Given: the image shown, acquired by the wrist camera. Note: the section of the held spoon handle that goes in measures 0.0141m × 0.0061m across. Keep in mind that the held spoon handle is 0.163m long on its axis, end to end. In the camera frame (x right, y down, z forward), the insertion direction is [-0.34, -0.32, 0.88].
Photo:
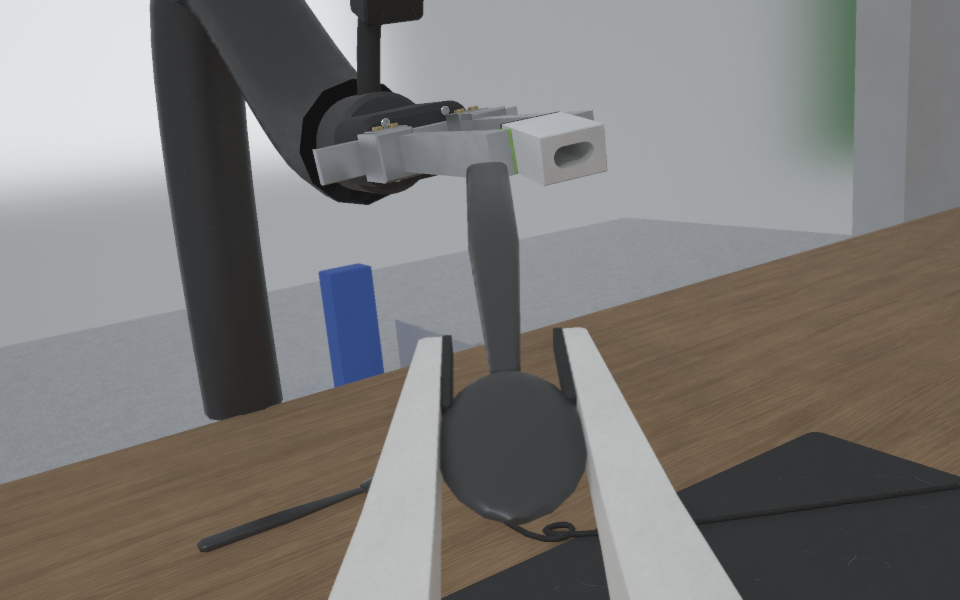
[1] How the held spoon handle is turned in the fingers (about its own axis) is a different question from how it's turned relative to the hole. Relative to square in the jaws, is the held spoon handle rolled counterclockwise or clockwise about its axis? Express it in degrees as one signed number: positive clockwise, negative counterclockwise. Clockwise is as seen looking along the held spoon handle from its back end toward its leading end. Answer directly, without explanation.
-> -0.8
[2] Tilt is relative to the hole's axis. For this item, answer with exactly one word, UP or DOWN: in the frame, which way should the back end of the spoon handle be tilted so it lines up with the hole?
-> UP
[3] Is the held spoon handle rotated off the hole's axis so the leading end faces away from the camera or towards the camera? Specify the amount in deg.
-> 12.8 degrees away
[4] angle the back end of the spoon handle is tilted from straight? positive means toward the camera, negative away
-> +12.8°
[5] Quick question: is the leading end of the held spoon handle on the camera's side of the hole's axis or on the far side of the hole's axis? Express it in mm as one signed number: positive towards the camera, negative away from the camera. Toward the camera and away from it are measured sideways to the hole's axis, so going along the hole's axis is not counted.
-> 31
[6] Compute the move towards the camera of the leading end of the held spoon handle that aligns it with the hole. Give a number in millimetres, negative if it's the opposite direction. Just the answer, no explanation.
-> -31
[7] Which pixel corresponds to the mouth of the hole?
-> (574,154)
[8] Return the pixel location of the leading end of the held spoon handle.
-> (486,167)
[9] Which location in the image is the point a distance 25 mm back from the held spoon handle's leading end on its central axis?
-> (489,195)
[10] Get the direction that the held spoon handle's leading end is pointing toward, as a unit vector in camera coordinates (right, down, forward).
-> [-0.02, -0.50, 0.87]
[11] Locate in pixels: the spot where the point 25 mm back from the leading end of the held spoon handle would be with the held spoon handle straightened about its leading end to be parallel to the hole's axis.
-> (514,181)
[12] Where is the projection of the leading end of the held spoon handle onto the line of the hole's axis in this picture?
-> (579,156)
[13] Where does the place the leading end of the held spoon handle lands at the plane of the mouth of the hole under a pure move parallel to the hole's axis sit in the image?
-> (482,165)
